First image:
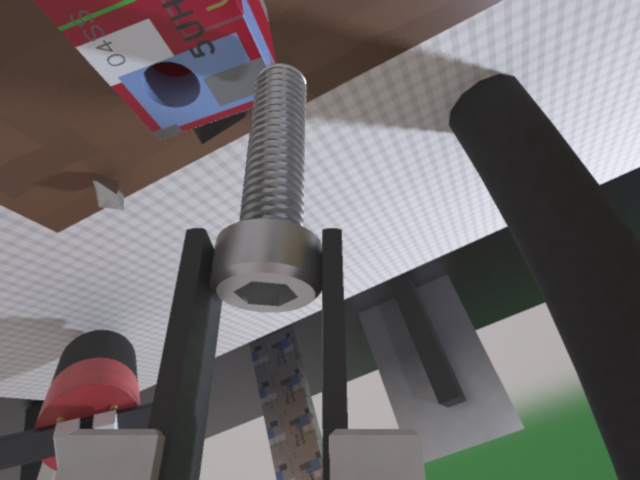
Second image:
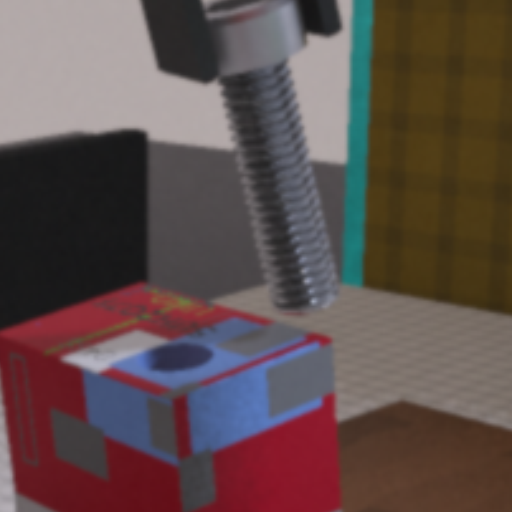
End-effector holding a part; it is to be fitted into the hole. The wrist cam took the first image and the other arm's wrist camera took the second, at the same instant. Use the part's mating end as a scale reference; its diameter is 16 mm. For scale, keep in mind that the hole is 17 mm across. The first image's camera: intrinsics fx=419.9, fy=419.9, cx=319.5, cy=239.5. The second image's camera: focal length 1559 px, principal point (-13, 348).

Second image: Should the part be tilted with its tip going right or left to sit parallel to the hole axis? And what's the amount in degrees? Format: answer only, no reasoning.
left, 9°

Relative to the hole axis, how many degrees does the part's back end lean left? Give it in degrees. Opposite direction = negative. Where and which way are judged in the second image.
9

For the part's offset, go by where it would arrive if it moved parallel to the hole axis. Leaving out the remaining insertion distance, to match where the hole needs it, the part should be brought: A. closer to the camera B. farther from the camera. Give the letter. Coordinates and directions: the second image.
A

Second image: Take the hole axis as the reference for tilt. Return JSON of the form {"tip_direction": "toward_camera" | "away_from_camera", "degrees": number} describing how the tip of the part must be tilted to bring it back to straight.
{"tip_direction": "toward_camera", "degrees": 4}
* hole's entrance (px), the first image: (171, 85)
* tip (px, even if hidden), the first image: (281, 84)
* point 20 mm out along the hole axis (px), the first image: (170, 132)
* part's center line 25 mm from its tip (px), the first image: (277, 144)
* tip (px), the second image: (306, 301)
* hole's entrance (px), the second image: (174, 357)
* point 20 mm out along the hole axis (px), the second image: (167, 271)
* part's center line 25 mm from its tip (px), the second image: (282, 198)
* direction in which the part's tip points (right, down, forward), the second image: [0.28, 0.89, 0.37]
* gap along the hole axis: 5.6 mm
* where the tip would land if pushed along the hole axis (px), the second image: (307, 324)
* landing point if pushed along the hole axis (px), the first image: (279, 72)
